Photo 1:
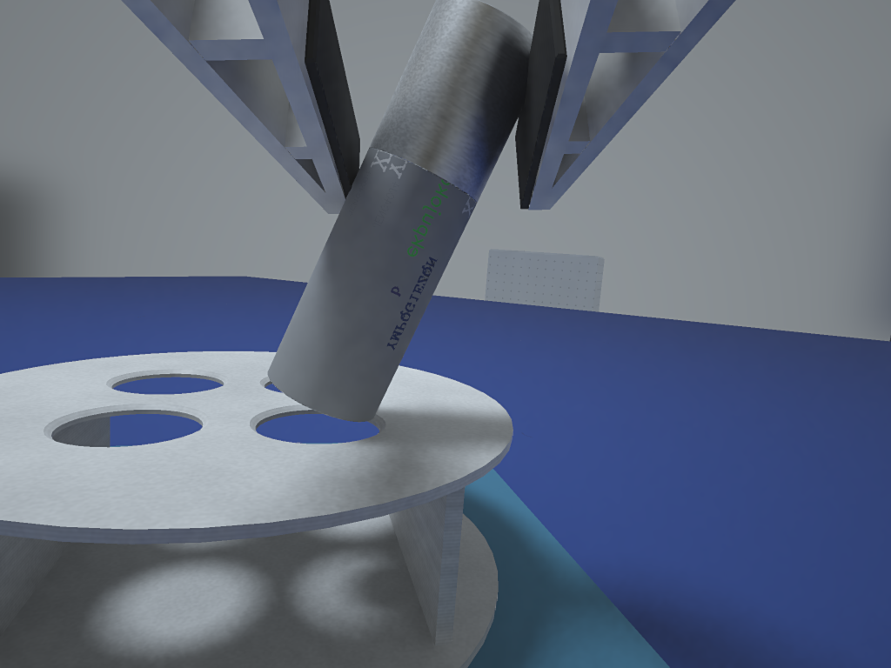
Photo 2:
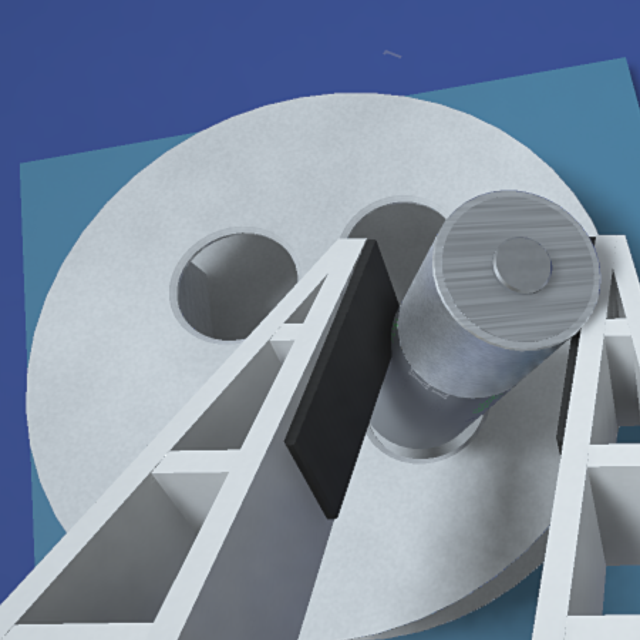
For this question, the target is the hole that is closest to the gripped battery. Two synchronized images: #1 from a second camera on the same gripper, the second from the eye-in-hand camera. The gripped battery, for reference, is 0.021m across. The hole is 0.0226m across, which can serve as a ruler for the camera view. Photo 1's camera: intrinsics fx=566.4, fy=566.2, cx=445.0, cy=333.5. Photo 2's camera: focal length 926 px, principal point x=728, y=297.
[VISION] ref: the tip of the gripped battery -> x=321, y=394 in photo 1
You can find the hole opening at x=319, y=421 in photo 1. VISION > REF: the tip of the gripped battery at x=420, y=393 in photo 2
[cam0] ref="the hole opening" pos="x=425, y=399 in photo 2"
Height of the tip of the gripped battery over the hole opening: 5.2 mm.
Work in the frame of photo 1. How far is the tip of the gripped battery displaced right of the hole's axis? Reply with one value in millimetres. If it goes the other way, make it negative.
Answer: 0
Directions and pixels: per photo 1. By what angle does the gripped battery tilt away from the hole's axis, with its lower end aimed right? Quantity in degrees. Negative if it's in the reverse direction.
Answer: -21
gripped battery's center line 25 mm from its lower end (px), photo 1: x=379, y=272
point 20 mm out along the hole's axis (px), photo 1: x=324, y=315
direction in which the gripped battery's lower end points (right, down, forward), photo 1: [-0.44, 0.89, 0.11]
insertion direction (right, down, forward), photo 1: [-0.07, 0.99, 0.13]
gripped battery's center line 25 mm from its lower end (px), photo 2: x=447, y=359
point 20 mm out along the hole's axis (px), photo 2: x=400, y=372
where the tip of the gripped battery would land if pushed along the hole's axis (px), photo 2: x=426, y=399
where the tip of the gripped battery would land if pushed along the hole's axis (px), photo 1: x=320, y=422
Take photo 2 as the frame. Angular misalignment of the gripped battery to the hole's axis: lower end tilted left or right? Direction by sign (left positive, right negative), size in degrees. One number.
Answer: 22
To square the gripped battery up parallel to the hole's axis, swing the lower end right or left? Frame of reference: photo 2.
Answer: right
